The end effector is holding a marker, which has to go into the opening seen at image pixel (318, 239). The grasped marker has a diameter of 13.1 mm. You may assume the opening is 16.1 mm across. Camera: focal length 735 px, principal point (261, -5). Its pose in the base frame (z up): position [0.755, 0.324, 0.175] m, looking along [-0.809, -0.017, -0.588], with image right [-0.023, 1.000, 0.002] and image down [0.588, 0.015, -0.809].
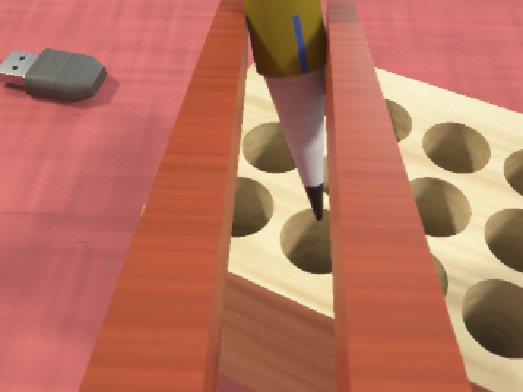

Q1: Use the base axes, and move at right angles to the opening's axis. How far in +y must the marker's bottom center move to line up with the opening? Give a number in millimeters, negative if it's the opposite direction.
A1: 1
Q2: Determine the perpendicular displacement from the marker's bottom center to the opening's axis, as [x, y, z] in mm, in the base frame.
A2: [-9.2, 1.1, 0.0]
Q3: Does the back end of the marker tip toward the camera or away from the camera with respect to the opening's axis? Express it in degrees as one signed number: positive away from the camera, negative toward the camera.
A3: 22
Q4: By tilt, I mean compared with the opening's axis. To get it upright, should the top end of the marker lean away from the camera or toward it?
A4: toward
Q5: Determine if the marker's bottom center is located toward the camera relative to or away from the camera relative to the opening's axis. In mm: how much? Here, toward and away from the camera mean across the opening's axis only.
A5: Toward, 9 mm
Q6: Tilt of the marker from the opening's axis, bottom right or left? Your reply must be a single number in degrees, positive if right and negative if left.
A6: 13
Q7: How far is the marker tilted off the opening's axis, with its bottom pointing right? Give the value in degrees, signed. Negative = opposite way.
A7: 13
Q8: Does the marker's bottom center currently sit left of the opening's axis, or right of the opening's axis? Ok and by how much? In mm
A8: 0 mm
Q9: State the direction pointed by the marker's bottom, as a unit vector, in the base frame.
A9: [0.39, 0.18, -0.90]
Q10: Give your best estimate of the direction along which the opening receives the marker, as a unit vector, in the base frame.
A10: [0.00, 0.00, -1.00]
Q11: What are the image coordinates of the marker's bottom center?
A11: (319, 218)
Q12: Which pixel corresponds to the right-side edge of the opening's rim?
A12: (357, 244)
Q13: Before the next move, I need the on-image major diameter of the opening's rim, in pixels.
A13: 77 px
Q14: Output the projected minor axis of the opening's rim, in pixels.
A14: 65 px
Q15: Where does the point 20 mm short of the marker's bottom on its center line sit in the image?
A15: (302, 117)
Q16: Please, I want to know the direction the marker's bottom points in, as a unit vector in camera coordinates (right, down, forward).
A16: [0.17, 0.96, 0.21]
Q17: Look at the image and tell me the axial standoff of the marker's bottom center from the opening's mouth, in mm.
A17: 19 mm
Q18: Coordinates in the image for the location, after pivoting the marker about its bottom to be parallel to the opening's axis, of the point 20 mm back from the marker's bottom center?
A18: (325, 143)
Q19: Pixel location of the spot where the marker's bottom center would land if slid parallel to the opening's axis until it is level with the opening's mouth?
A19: (314, 279)
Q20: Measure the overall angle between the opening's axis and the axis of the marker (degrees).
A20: 26 degrees
